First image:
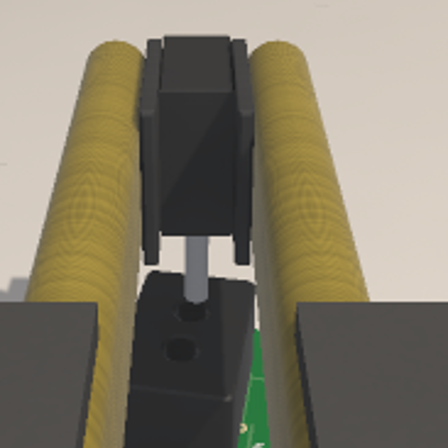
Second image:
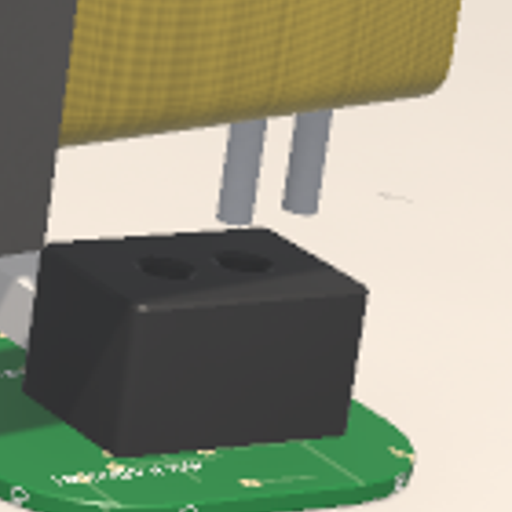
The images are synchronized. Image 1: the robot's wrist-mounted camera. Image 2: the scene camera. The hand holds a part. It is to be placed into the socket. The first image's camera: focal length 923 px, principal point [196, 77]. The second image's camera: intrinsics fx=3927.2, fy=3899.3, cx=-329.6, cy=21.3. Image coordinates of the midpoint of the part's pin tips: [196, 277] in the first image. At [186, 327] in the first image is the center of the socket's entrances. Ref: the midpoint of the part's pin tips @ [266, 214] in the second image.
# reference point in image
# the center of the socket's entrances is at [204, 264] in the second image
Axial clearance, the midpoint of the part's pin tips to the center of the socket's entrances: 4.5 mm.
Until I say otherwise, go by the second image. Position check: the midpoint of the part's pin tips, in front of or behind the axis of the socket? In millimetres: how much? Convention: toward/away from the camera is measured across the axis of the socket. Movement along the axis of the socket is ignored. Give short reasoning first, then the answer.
The second image: leading end at [266, 214], socket at [204, 264]
The first image: leading end at [196, 277], socket at [186, 327]
Let g be the gap along the axis, d the offset away from the second image's camera, and s the offset to the right in the second image
s ≈ 4.7 mm
In the second image it looks 5.2 mm out along the axis: 0.95 g + 0.32 d = 5.2
In the first image it looks 1.5 mm across the axis (right is positive): -0.67 d + 0.74 s = 1.5
Solving: g = 4.5 mm, d = 3.0 mm
So: Behind, 3.0 mm

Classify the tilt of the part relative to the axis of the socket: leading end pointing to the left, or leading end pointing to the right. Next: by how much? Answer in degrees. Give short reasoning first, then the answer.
Leading end at [266, 214]
10 mm back along its center line: [283, 106]
If it were straight, that would be at [283, 106]
The difference has a component of 0.0 px to the right
At about 11.69 px/mm, that's 0.0 / 11.69 = 0.0 mm
Its top leans asin(0.0 / 10) = 0° that way
So: 0 degrees

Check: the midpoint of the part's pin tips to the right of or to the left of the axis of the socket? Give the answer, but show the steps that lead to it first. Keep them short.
Leading end at [266, 214], socket at [204, 264]
Gap along the axis ≈ 4.5 mm
Pushed straight in, it lands at [259, 262]
Its miss has a component of 54.0 px to the right
Scale that way ≈ 11.58 px/mm
Offset = 54.0 / 11.58 = 4.7 mm
So: Right

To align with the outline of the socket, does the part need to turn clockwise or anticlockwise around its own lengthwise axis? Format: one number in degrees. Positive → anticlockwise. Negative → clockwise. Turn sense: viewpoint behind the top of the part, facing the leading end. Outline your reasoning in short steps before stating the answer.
Across its leading end, its midline runs from [254, 209] to [279, 220]
Matched to the socket, that would run from [257, 209] to [276, 220]
So it's rolled about 10° anticlockwise
So: -10
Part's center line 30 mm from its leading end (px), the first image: [196, 87]
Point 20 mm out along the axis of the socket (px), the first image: [185, 206]
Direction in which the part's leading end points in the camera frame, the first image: [0.00, 0.90, 0.43]
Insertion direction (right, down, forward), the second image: [-0.10, 0.96, 0.28]
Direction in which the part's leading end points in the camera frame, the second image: [-0.10, 0.96, 0.28]
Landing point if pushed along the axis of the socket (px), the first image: [196, 302]

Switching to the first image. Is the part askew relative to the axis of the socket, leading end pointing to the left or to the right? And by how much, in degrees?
0 degrees

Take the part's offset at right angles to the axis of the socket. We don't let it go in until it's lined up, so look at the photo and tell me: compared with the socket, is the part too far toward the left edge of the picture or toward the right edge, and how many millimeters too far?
Toward the right edge, 1.4 mm

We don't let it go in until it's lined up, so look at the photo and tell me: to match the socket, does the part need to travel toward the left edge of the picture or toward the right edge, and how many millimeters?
Toward the left edge, 1.4 mm
